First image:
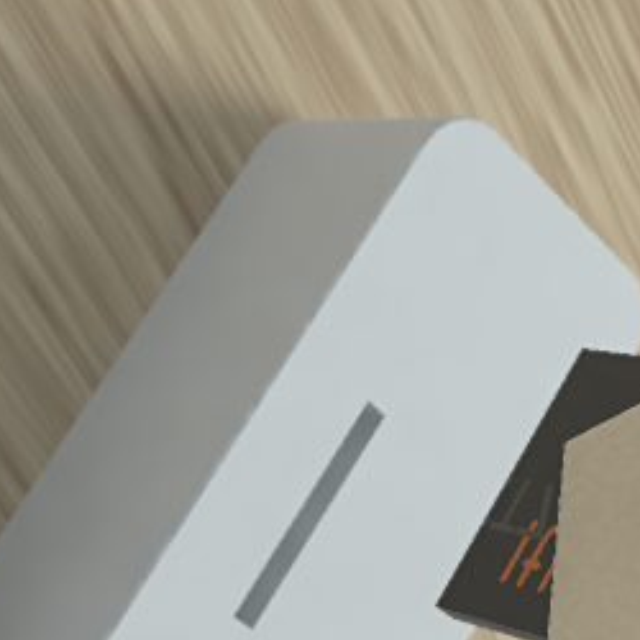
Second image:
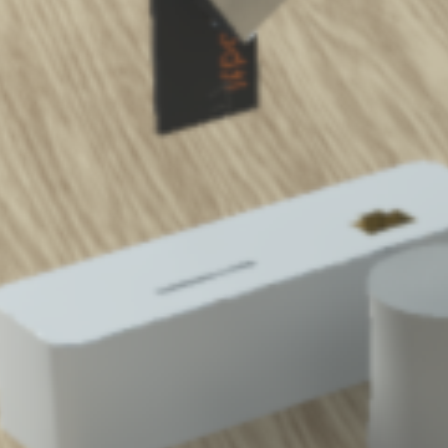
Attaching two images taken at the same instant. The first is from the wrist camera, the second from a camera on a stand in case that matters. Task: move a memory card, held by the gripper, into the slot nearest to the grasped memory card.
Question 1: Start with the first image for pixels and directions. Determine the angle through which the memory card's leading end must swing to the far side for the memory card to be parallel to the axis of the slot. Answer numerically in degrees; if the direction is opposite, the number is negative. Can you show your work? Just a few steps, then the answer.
If it were straight, the memory card would be seen about 38° from end-on
It's seen about 37° from end-on
Its rear end leans 38 - 37 = 1° to the near side, so its leading end points to the far side
=> -1

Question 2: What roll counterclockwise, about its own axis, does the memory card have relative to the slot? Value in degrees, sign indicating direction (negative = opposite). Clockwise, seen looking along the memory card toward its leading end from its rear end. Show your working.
Across its leading end, its midline runs from x=442, y=612 to x=588, y=355
Matched to the slot, that would run from x=438, y=609 to x=591, y=358
So it's rolled about 2° counterclockwise
=> 2

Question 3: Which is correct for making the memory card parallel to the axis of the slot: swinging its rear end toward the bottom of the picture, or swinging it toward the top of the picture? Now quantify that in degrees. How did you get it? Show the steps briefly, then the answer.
Leading end at x=516, y=481
10 mm back along its center line: x=595, y=497
If it were straight, that would be at x=596, y=496
The difference has a component of 1.8 px toward the bottom of the picture
At about 13.25 px/mm, that's 1.8 / 13.25 = 0.1 mm
Its rear end leans asin(0.1 / 10) = 1° that way, so its leading end points toward the top of the picture
=> Up, 1°

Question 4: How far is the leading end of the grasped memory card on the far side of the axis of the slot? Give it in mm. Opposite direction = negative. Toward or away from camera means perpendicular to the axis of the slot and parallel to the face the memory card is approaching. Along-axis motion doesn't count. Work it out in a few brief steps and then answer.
The first image: leading end at x=516, y=481, slot at x=310, y=514
The second image: leading end at x=207, y=121, slot at x=206, y=277
Let g be the gap along the axis, d the offset away from the first image's camera, and s the offset downward in the first image
s ≈ -6.2 mm
In the first image it looks 15.0 mm out along the axis: 0.54 g + 0.84 d + 0.02 s = 15.0
In the second image it looks 31.0 mm out along the axis: 0.91 g + 0.24 d + 0.35 s = 31.0
Solving: g = 38.2 mm, d = -6.5 mm
=> -6.5
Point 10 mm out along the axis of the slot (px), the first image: x=369, y=527
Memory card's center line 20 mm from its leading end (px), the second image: x=204, y=26
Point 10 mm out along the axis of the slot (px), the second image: x=204, y=233
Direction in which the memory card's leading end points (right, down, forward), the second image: [0.02, 0.85, 0.52]
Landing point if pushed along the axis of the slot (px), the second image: x=215, y=295
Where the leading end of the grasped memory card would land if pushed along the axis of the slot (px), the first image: x=263, y=435

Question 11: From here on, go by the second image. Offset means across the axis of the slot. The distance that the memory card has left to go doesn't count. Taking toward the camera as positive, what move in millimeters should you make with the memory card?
-8.8 mm

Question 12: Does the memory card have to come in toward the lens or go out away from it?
out
